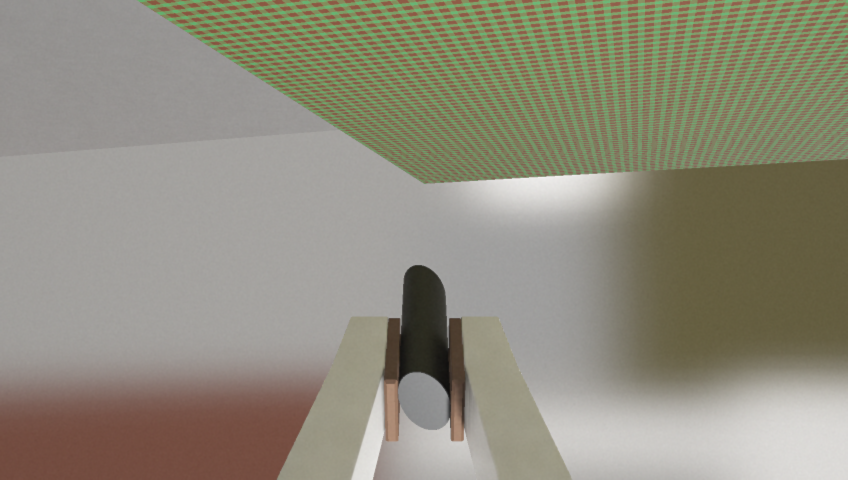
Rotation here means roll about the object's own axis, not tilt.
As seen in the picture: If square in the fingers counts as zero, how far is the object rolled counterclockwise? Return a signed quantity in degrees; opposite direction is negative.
+21.5
